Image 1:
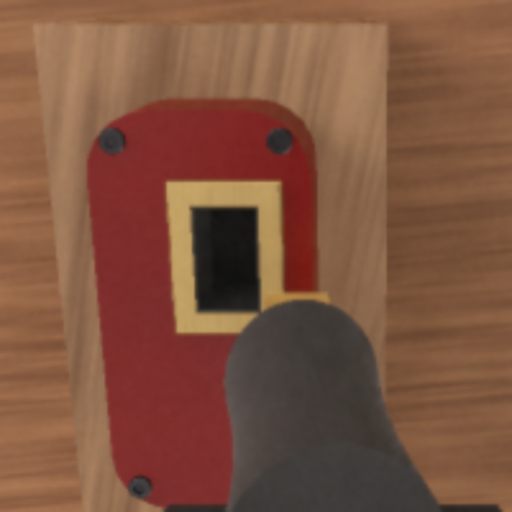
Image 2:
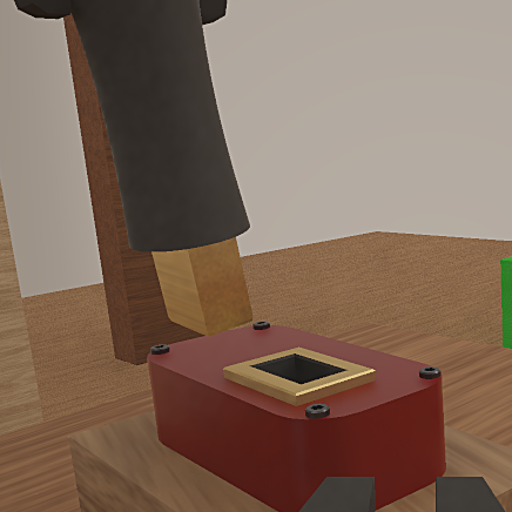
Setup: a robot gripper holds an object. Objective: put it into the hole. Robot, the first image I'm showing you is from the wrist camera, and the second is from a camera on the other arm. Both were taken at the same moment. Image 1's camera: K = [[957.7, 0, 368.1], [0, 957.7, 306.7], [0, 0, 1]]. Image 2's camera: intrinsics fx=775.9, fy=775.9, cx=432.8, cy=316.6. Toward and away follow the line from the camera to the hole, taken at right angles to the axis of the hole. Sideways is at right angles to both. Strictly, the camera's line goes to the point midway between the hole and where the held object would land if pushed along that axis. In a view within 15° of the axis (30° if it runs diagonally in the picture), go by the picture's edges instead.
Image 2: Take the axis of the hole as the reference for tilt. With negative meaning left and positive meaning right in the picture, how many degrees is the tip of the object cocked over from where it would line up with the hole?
5.7°

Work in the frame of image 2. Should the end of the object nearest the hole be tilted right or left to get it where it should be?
left

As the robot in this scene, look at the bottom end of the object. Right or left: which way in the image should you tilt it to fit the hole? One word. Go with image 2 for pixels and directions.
left

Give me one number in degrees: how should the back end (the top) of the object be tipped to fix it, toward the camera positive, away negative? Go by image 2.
-5.0°

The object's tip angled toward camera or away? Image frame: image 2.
away

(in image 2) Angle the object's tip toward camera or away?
toward

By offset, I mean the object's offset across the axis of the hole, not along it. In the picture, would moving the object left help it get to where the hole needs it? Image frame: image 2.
No
